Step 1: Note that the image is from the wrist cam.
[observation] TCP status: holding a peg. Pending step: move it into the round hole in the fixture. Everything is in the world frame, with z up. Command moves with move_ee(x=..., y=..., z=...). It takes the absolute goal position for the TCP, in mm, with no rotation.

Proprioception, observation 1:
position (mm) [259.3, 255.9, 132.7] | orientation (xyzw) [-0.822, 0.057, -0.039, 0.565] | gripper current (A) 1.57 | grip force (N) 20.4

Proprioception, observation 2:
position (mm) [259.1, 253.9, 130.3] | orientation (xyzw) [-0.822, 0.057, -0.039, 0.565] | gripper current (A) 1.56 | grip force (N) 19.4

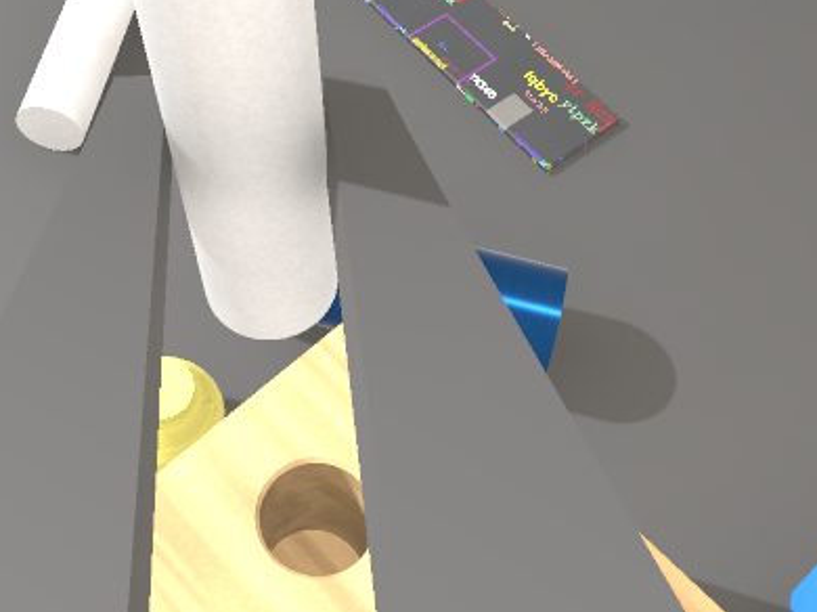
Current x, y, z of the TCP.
[259.1, 253.9, 130.3]
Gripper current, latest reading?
1.56 A
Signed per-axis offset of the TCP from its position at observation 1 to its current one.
[-0.2, -2.0, -2.4]
